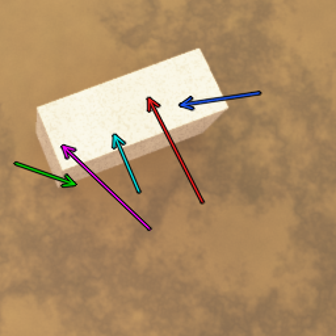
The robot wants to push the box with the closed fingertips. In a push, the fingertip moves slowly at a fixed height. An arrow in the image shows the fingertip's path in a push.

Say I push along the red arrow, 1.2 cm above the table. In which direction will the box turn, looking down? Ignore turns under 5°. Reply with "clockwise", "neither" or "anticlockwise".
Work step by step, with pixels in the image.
The push goes from [202, 202] to [148, 98].
In the image, it goes mostly up.
The center of mass is at [125, 121]. Projected to the push's height, it's at [122, 126].
The push's line passes right of the center of mass.
Pushing up, right of the center of mass, turns it counterclockwise.
Answer: anticlockwise
